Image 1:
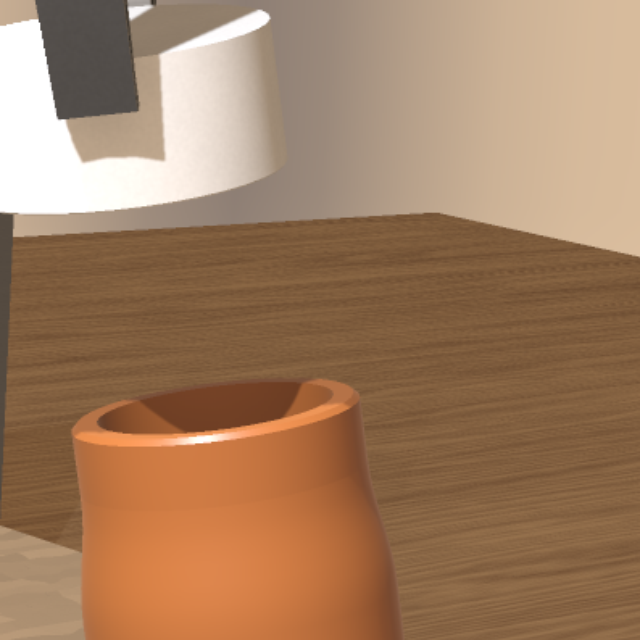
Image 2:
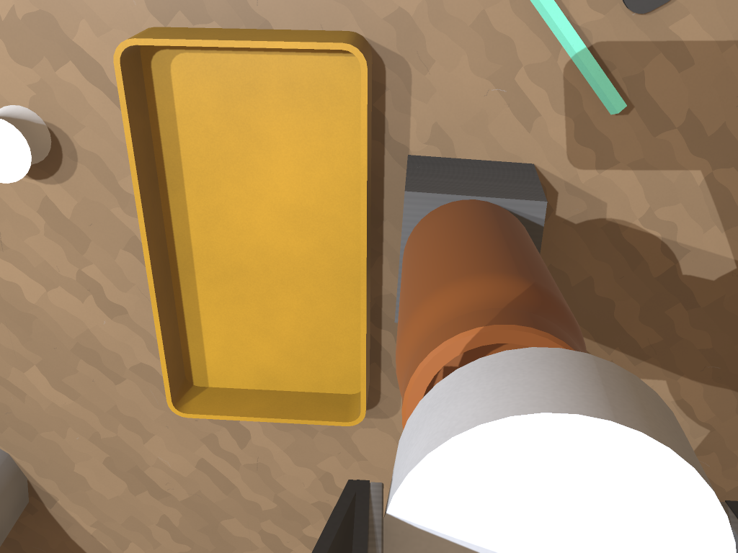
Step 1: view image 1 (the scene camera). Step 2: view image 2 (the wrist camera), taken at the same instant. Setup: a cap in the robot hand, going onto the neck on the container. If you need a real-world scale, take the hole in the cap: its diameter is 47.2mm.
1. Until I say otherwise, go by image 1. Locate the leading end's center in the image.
[125, 177]
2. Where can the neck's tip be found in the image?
[215, 407]
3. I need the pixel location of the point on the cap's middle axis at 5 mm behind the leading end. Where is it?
[121, 146]
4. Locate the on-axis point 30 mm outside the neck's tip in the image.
[191, 225]
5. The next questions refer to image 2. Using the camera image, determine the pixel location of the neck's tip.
[501, 419]
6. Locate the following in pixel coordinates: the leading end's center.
[539, 480]
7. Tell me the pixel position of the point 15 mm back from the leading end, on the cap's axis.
[546, 534]
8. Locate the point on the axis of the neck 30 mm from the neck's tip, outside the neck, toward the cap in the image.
[518, 496]
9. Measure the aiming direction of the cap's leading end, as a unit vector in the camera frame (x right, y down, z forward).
[0.14, -0.30, 0.94]
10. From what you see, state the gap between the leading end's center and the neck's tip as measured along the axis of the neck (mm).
38.6 mm
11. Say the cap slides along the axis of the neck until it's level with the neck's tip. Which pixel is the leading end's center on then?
[513, 382]
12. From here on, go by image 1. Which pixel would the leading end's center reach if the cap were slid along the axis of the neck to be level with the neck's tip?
[157, 412]
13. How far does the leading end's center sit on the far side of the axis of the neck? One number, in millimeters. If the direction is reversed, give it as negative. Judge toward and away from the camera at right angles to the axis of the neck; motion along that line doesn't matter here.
+2.2
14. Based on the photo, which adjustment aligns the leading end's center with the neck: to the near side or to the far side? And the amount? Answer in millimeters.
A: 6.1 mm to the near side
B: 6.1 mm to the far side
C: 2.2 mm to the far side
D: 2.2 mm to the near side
D
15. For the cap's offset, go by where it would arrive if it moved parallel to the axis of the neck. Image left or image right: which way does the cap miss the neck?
Image left
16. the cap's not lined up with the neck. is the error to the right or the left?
to the left
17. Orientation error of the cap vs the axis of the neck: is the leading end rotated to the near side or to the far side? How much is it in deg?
Far side, 4°
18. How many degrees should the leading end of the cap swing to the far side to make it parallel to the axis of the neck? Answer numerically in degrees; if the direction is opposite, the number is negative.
-4
